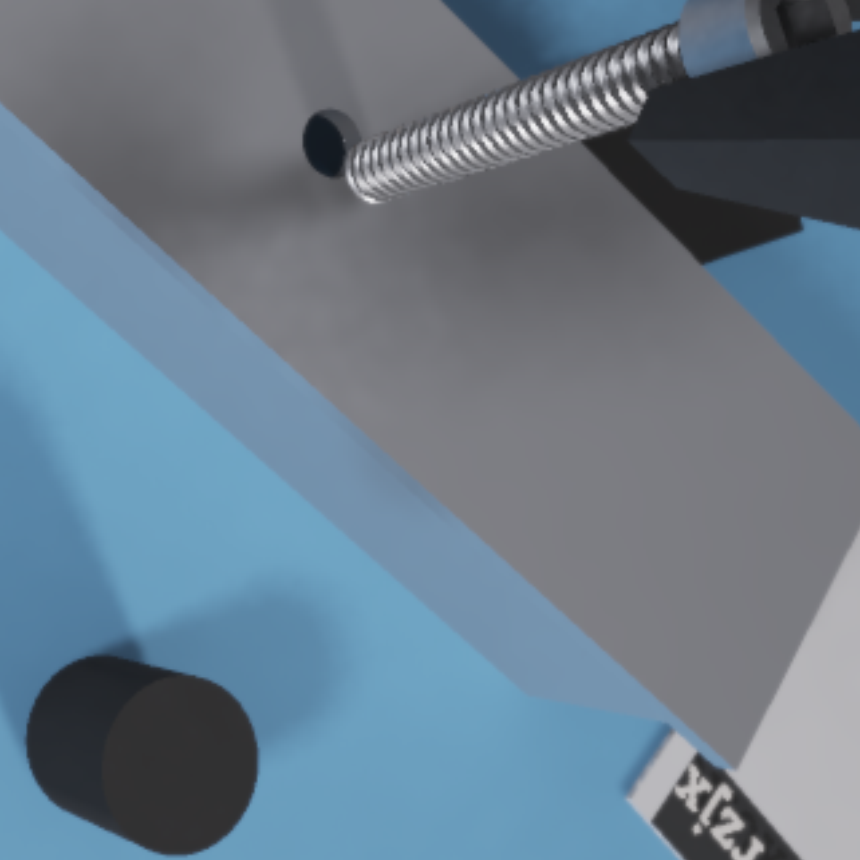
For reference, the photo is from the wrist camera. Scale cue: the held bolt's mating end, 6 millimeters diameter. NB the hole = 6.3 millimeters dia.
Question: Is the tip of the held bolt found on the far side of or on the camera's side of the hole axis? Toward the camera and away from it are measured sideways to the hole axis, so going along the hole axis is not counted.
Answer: far side
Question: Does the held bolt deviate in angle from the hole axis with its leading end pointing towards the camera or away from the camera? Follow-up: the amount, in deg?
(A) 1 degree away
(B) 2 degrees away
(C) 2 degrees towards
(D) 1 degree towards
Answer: C
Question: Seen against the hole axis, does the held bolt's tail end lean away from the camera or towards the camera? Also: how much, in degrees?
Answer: away, 2 degrees
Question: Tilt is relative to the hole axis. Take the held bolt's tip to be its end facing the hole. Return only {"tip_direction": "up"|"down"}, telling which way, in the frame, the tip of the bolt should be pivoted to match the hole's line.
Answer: {"tip_direction": "up"}
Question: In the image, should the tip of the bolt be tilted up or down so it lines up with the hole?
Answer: up
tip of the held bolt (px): (370, 172)
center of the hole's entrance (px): (332, 143)
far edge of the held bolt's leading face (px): (395, 164)
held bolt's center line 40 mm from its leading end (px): (739, 44)
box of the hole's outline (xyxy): [302, 108, 362, 177]
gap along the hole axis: 2 mm
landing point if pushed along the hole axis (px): (357, 175)
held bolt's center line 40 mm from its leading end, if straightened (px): (730, 69)
